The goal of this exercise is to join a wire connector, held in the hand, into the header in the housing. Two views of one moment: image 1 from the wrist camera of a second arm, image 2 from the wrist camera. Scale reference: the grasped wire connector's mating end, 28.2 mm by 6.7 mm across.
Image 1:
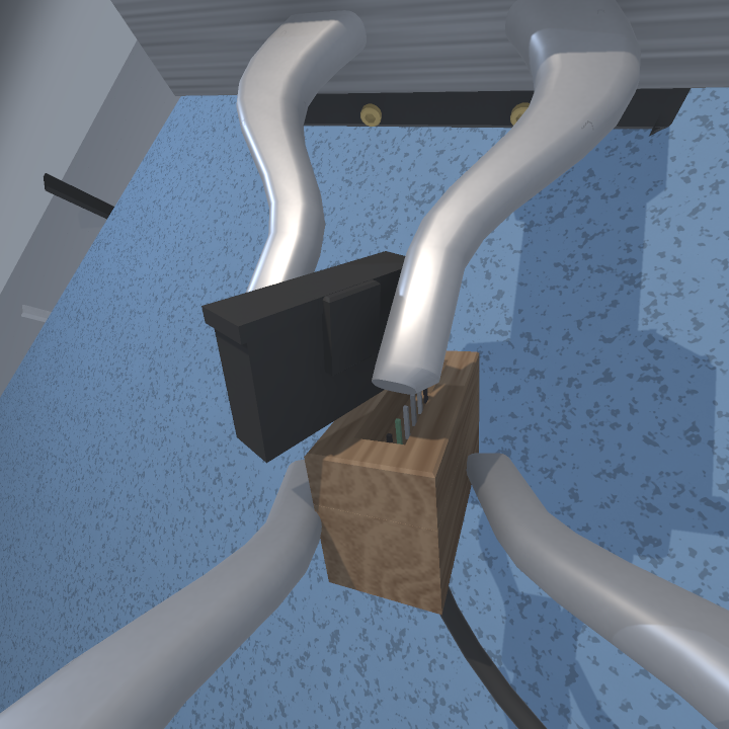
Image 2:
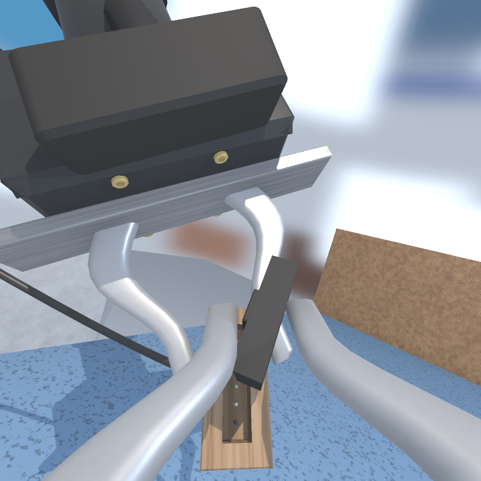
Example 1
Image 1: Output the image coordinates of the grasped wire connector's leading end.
(333, 403)
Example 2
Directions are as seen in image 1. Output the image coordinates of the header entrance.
(408, 392)
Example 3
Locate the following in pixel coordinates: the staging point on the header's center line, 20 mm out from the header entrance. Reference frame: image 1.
(399, 271)
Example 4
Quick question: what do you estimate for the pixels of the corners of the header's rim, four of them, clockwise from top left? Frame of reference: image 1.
(410, 358), (448, 359), (405, 444), (353, 438)
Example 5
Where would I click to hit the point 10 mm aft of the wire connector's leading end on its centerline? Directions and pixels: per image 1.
(331, 343)
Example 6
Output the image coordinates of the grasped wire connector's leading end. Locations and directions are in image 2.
(265, 334)
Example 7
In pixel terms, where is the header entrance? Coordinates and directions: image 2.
(236, 377)
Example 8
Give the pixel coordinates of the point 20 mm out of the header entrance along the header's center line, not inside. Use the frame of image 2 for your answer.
(246, 370)
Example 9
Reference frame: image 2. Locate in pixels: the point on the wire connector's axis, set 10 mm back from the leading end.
(266, 322)
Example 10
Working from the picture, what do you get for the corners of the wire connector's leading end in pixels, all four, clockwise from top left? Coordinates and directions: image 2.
(269, 289), (289, 295), (260, 391), (236, 380)
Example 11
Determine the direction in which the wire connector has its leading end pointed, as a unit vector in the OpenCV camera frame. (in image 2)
[0.05, 0.59, 0.81]
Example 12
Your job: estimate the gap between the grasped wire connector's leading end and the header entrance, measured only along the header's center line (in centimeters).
0.31
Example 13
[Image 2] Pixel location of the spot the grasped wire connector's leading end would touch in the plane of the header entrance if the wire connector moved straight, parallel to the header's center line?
(263, 336)
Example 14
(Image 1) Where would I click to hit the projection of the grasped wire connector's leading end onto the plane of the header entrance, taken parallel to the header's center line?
(336, 421)
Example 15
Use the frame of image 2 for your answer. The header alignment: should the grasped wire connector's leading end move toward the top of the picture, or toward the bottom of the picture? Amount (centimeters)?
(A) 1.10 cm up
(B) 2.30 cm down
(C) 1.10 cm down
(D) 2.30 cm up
C
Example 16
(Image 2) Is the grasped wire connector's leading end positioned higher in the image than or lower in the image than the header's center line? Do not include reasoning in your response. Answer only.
higher
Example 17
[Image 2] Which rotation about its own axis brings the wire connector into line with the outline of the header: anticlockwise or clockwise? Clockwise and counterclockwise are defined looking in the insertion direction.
anticlockwise
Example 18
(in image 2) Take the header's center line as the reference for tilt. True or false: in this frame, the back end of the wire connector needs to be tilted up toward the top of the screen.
False
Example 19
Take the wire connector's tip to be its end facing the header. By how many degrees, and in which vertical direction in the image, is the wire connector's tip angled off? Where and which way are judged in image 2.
5° down
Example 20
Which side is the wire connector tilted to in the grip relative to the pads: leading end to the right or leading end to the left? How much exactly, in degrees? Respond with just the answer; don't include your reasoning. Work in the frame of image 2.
0°
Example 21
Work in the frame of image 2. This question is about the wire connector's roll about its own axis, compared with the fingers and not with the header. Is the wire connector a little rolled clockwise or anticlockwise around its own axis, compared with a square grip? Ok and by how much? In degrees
24° clockwise
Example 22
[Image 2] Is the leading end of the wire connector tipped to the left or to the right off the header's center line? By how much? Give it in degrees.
9° right
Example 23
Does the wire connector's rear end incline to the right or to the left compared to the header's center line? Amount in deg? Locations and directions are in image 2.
9° left
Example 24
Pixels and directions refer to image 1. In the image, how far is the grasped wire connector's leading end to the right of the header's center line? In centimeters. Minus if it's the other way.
-1.17
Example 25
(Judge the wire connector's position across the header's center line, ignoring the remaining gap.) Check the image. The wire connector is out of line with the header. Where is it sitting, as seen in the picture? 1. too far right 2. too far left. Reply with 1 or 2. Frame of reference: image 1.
2
